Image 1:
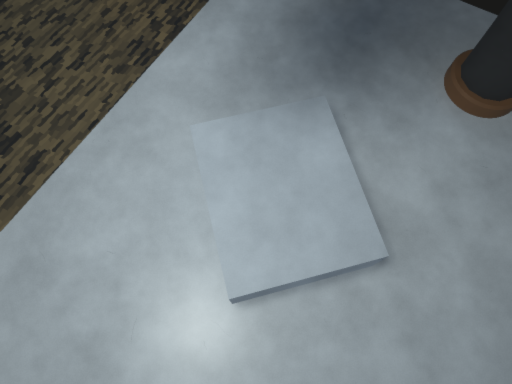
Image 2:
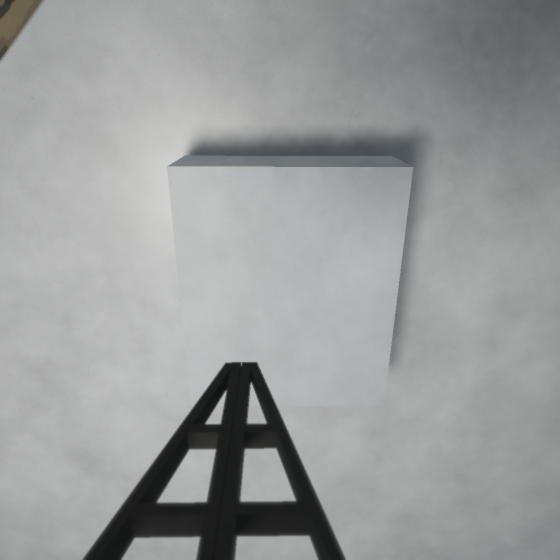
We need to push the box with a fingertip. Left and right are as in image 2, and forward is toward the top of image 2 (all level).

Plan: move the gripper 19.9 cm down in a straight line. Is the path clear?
No.
